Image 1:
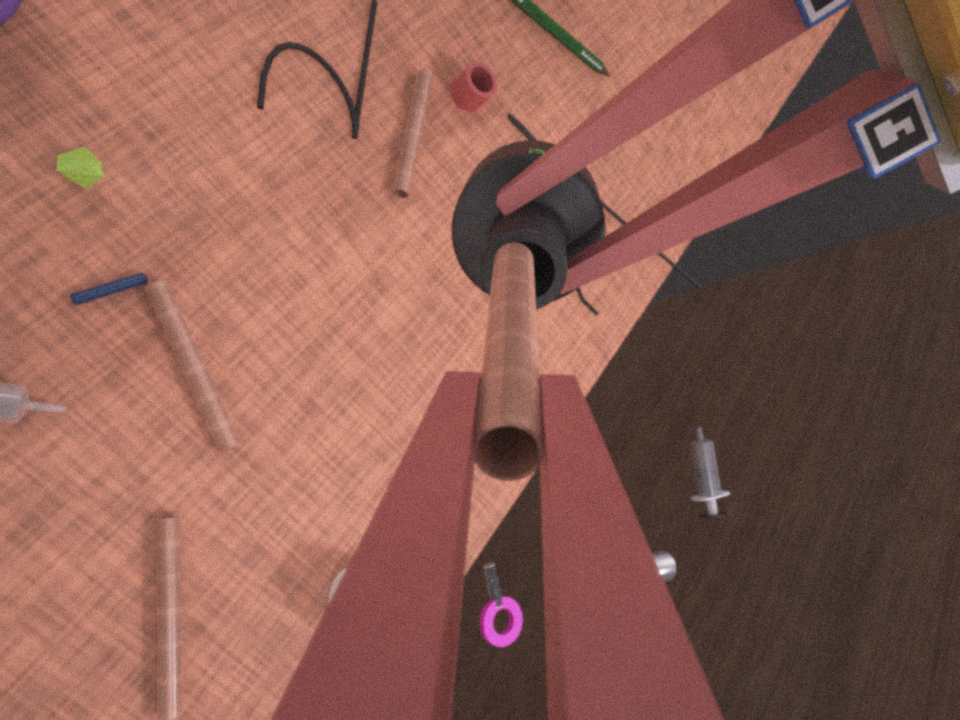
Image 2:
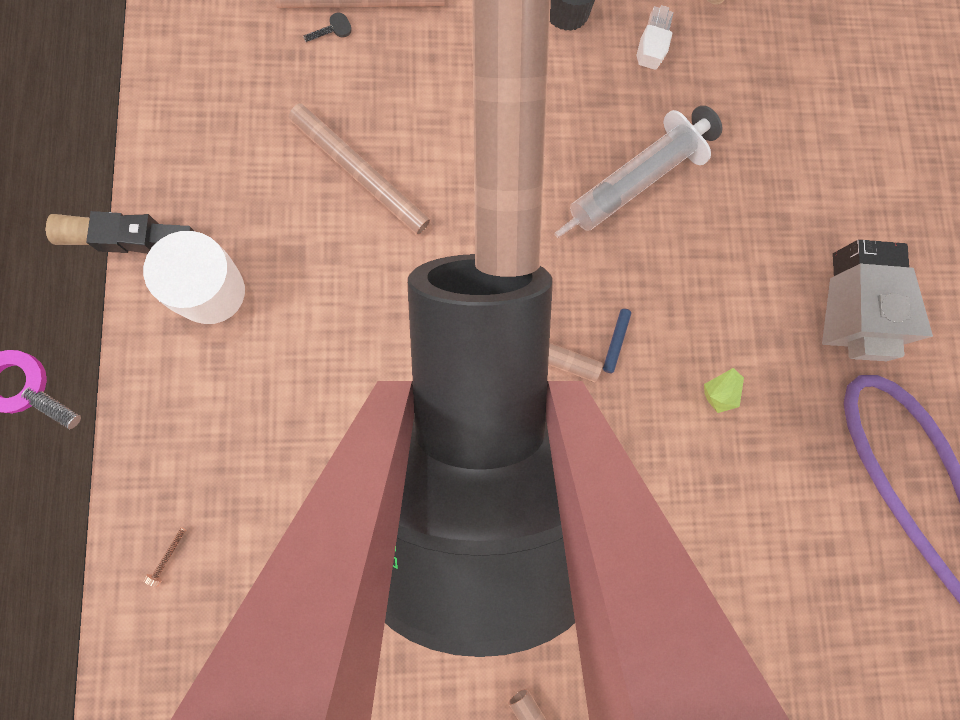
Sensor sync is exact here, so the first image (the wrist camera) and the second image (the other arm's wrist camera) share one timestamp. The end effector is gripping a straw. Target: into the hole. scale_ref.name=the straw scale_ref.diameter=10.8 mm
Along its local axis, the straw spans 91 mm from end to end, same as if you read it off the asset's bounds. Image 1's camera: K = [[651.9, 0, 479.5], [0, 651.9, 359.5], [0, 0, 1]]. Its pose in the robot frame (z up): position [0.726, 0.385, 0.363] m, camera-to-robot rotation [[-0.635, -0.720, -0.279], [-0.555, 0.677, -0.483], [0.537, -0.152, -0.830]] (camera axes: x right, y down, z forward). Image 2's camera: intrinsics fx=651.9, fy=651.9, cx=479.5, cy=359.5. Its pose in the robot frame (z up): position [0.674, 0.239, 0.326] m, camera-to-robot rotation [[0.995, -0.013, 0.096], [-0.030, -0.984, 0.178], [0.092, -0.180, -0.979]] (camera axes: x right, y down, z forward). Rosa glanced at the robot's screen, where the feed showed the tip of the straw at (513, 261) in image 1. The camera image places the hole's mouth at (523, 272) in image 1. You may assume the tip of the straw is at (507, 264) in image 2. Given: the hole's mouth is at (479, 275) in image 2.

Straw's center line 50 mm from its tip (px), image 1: (511, 338)
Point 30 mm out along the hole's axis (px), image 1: (519, 315)
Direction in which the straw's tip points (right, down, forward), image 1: [0.06, -0.45, 0.89]
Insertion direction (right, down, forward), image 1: [0.10, -0.47, 0.88]
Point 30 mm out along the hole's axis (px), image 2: (479, 82)
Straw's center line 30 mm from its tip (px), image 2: (510, 68)
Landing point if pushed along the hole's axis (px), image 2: (507, 275)
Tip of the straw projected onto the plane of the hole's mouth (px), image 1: (514, 259)
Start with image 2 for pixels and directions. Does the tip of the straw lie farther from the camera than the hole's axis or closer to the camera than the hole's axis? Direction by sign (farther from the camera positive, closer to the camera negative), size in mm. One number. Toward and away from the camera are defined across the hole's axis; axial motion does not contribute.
0.3
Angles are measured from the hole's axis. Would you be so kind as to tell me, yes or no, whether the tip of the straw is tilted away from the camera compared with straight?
Yes
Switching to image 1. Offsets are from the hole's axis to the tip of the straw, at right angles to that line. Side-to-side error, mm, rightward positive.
-3.1 mm
